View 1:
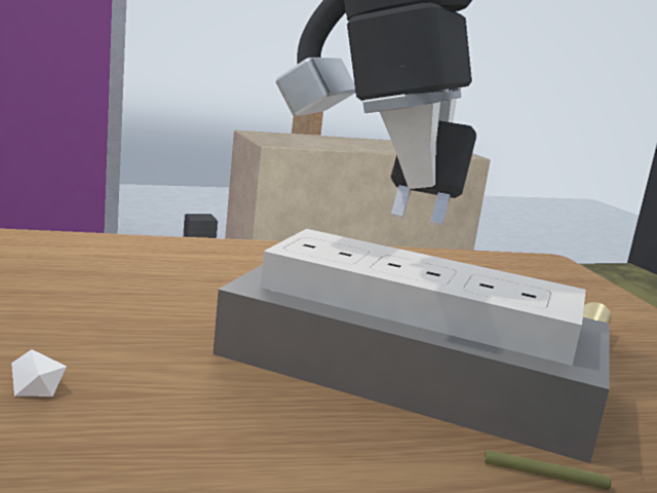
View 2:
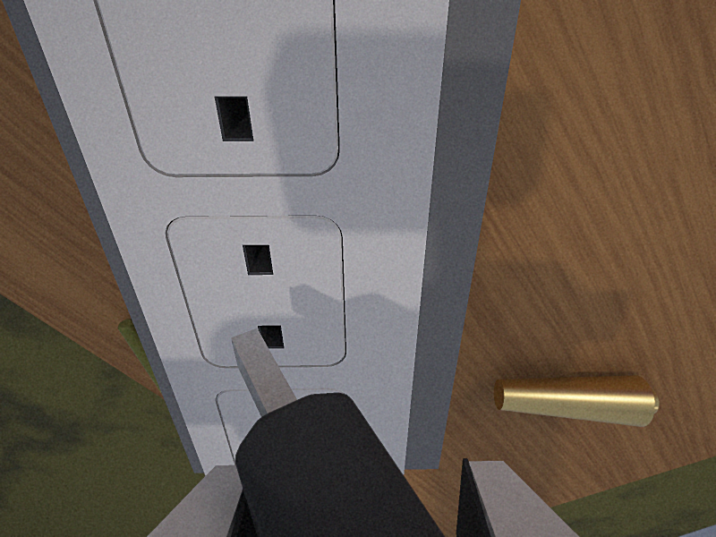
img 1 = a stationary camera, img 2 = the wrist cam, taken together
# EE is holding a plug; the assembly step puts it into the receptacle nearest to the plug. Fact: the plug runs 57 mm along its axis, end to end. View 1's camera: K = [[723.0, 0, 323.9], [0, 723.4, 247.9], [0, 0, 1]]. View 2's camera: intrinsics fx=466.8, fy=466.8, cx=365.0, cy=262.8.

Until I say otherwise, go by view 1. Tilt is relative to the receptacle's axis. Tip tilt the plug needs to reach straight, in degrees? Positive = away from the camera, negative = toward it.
+29°

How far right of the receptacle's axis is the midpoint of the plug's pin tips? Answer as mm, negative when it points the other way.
-2.6

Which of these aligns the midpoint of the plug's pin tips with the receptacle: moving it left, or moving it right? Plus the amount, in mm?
2.6 mm right

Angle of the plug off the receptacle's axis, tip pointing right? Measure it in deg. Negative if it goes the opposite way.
-6

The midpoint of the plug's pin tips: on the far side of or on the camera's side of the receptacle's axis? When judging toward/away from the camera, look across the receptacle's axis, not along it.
Far side

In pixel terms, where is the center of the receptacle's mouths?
(413, 269)

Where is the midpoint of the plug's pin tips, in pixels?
(416, 220)

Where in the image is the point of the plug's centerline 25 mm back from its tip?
(428, 177)

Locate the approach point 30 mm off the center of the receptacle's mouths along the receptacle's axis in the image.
(422, 216)

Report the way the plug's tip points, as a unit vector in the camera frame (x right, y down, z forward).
[-0.28, 0.94, -0.20]

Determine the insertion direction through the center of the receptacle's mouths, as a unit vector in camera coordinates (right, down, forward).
[-0.12, 0.95, 0.28]

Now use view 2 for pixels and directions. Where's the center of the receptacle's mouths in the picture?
(265, 301)

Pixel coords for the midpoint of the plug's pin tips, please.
(256, 391)

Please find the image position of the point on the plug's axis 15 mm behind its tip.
(291, 465)

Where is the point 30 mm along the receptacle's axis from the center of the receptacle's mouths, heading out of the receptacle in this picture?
(236, 422)

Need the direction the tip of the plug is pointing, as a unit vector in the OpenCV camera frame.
[-0.50, -0.51, 0.69]

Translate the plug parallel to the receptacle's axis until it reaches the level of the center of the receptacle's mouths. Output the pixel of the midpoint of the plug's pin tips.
(277, 289)

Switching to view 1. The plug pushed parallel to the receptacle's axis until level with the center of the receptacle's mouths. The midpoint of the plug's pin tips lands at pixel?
(409, 266)

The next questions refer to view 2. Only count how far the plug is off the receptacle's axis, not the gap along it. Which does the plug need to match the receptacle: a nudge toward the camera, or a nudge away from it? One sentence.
It needs a nudge away from the camera.
